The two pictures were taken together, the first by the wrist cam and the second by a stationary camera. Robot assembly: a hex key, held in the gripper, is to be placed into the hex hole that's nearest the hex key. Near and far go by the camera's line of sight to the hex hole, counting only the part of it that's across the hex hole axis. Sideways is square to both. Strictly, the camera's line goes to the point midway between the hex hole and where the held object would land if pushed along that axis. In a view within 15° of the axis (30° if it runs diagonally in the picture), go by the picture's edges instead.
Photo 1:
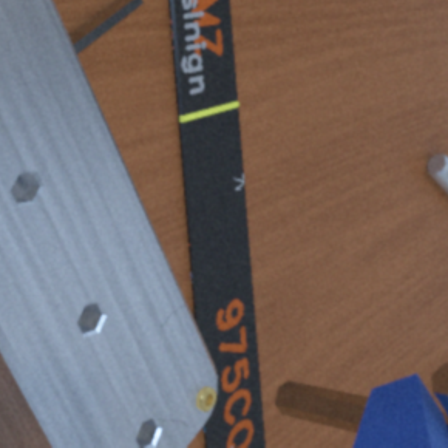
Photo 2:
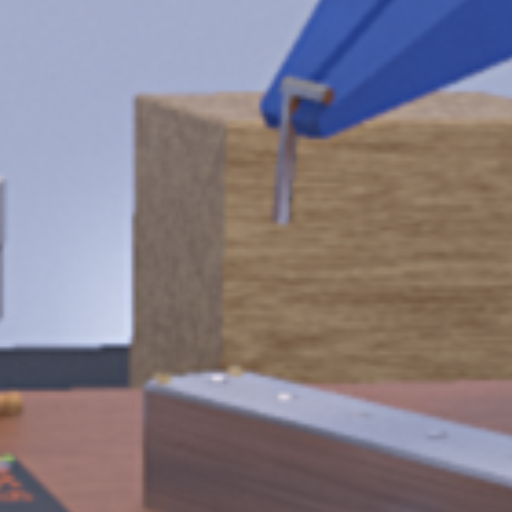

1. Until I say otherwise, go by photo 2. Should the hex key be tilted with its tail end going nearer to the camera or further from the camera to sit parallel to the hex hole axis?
further
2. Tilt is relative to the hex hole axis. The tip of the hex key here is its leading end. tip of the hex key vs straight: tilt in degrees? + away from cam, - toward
+6°
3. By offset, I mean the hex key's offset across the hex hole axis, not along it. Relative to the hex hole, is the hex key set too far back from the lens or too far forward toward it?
Too far back from the lens, 2 mm.
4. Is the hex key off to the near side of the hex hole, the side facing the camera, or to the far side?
far
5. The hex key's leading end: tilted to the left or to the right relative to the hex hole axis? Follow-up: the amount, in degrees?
left, 4°
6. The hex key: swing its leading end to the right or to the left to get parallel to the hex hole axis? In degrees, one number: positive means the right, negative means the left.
4
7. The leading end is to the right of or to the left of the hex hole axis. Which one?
left
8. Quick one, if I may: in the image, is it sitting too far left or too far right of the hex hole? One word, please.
left
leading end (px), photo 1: (284, 397)
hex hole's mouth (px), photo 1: (91, 319)
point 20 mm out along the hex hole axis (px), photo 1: (175, 347)
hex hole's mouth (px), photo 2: (286, 397)
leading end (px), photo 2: (280, 222)
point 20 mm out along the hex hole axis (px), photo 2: (288, 310)
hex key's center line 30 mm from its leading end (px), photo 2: (292, 92)
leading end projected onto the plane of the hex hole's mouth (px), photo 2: (276, 395)
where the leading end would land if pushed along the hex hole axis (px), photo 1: (100, 332)
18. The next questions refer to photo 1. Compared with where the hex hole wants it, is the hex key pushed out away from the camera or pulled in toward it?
Pushed out
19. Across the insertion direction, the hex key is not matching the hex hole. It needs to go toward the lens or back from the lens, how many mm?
Toward the lens, 3 mm.
